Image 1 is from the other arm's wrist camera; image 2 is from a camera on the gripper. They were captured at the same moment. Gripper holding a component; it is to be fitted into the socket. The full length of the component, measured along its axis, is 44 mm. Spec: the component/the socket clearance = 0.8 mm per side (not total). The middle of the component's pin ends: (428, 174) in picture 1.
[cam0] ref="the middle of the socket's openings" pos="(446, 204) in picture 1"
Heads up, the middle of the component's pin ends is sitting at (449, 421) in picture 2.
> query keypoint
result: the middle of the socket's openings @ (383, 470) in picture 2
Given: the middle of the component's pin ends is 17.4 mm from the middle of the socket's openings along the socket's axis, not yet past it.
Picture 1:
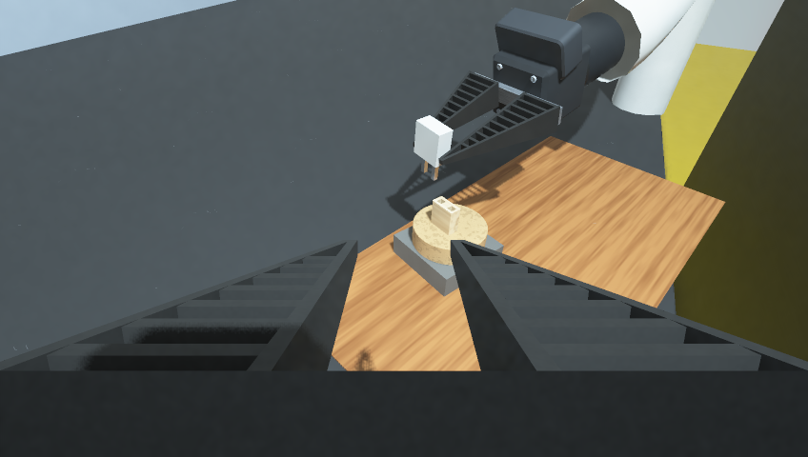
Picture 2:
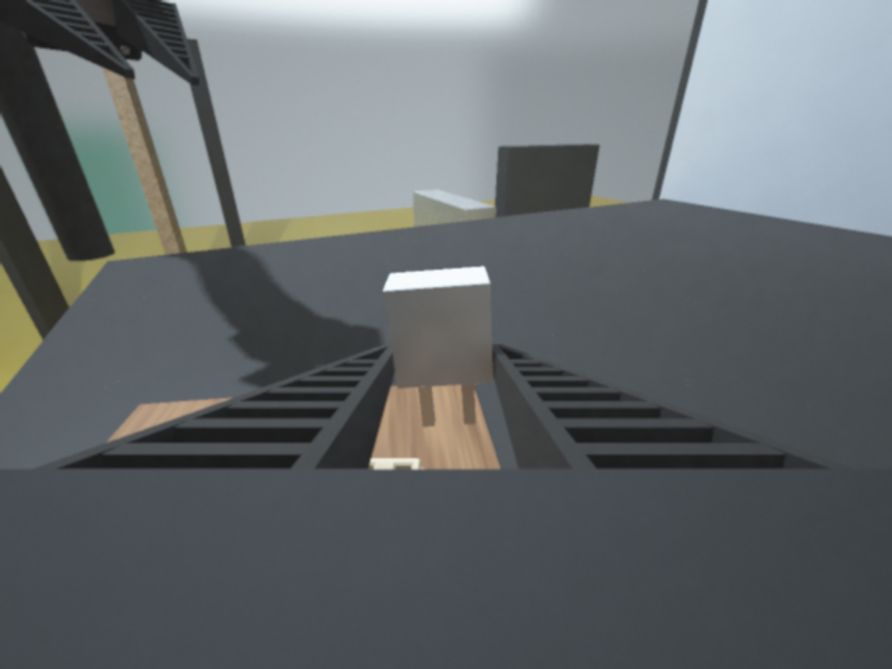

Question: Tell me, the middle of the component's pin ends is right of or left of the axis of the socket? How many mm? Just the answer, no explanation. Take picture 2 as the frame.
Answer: 20.4 mm right
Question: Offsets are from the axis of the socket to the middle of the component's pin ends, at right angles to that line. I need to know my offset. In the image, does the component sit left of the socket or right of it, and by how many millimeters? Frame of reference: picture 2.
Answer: Right of it, 20.4 mm
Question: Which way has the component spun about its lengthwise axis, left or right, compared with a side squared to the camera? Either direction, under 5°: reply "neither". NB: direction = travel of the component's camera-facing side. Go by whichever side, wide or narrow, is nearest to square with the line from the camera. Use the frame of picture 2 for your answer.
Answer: neither
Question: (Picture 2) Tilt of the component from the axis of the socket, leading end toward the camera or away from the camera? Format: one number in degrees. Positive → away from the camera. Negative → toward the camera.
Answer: -3
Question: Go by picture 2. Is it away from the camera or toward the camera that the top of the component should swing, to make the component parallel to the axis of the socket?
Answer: Toward
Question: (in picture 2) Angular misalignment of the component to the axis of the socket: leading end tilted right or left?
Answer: Right
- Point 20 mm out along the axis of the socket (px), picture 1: (449, 182)
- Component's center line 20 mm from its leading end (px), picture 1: (431, 153)
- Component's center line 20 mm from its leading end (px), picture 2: (444, 362)
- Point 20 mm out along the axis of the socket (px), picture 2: (378, 419)
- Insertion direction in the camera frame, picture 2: [0.00, 0.88, 0.47]
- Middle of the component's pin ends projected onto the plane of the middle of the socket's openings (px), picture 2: (448, 464)
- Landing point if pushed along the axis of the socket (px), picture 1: (427, 193)
